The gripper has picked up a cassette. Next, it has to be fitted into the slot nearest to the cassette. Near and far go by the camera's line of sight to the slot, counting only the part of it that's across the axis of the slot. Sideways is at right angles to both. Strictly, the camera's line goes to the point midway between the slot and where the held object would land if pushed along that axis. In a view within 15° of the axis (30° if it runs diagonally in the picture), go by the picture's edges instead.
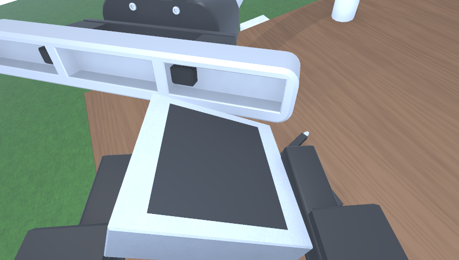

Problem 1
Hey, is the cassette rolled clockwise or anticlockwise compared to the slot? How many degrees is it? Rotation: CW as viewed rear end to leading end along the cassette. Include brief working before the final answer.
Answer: Across its leading end, its midline runs from [151, 106] to [261, 135]
Matched to the slot, that would run from [151, 124] to [267, 120]
So it's rolled about 21° clockwise
So: clockwise, 21°
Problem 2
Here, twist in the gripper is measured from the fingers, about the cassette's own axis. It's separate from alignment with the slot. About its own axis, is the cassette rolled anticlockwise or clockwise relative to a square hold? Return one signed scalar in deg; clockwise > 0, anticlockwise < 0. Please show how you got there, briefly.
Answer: Across its leading end, its midline runs from [151, 106] to [261, 135]
Square in the fingers, that would run from [151, 124] to [267, 120]
So it's rolled about 21° clockwise
So: +21
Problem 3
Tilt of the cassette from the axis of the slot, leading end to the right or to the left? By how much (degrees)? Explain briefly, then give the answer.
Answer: Leading end at [210, 122]
50 mm back along its center line: [214, 215]
If it were straight, that would be at [160, 208]
The difference has a component of 48.1 px to the right
At about 2.99 px/mm, that's 48.1 / 2.99 = 16.1 mm
Its rear end leans asin(16.1 / 50) = 19° that way, so its leading end points to the left
So: left, 19°
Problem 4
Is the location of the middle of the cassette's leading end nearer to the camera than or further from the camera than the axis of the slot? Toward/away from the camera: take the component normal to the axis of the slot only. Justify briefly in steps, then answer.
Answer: Leading end at [210, 122], slot at [221, 87]
Gap along the axis ≈ 11.6 mm
Pushed straight in, it lands at [217, 109]
Its miss has a component of 20.5 px further from the camera
Scale that way ≈ 1.57 px/mm
Offset = 20.5 / 1.57 = 13.1 mm
So: further
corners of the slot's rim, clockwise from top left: [163, 63], [285, 80], [279, 112], [168, 94]
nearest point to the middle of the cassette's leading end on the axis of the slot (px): [213, 99]
